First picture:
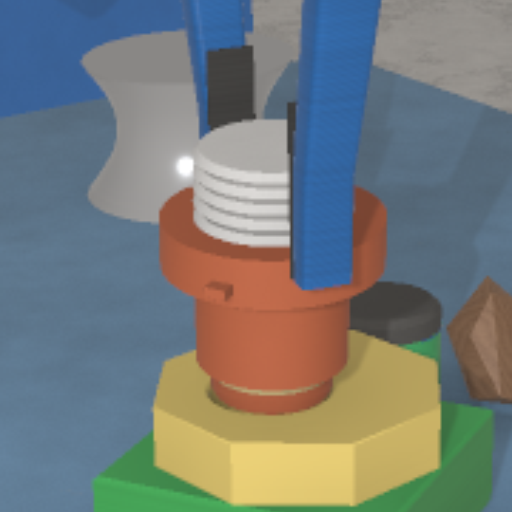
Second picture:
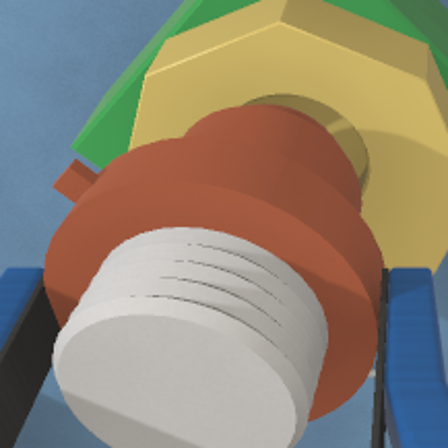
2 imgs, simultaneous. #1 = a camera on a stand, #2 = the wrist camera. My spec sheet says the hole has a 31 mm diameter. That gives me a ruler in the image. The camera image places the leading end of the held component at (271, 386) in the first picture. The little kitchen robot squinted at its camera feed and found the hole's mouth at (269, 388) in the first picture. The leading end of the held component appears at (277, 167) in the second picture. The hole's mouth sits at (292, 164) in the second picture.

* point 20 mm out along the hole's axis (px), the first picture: (267, 315)
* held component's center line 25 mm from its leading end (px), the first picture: (272, 296)
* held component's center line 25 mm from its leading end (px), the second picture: (246, 241)
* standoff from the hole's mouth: 1.7 mm
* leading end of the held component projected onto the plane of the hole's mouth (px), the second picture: (278, 163)
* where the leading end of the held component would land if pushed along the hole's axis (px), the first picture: (271, 393)
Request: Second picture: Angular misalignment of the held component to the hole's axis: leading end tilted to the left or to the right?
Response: right
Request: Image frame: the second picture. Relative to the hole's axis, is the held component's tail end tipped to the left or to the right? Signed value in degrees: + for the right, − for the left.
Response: -4.0
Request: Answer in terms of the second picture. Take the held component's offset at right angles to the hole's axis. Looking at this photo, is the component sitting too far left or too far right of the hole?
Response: It's sitting too far left.
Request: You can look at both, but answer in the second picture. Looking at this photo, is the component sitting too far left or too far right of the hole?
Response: It's sitting too far left.
